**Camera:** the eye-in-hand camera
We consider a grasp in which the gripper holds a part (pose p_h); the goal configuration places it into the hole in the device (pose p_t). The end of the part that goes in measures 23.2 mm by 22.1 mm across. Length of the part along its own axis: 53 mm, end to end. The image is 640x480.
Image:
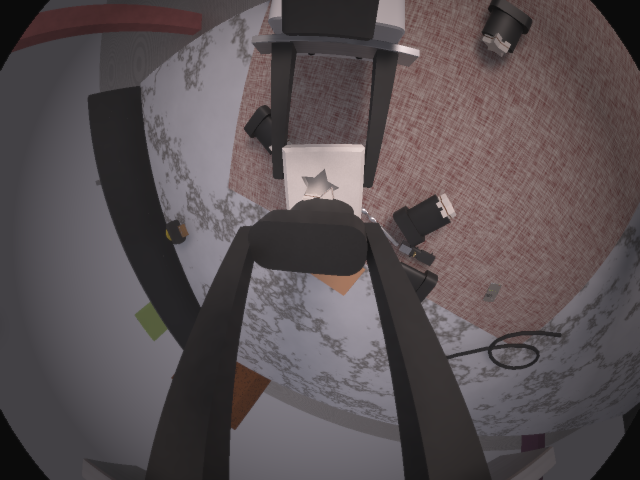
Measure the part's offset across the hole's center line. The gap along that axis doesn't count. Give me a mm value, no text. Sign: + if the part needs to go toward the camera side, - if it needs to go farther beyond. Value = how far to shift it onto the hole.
4.6
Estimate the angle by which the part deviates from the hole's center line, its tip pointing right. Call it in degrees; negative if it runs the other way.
6
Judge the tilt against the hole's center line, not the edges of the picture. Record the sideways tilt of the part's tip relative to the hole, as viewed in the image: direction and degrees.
Right, 6°
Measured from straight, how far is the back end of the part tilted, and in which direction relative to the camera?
8°, toward the camera
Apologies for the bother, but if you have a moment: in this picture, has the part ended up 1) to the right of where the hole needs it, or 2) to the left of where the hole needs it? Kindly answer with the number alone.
1
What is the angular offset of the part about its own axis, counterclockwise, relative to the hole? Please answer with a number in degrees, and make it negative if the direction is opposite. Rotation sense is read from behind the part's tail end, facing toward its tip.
-1
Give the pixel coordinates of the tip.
x=324, y=206
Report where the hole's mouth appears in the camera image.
x=318, y=187
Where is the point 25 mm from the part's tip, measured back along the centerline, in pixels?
x=318, y=221
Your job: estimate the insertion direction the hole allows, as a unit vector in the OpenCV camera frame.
[0.05, -0.53, 0.85]
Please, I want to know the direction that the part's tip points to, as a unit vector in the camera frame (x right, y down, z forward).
[0.14, -0.39, 0.91]
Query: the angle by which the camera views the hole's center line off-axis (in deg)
19 degrees
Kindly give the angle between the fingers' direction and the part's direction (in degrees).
20 degrees
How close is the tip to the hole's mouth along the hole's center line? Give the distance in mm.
16.6 mm
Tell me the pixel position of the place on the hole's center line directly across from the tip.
x=316, y=197
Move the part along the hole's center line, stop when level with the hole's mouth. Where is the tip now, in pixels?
x=325, y=195
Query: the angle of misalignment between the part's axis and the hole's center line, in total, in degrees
10 degrees
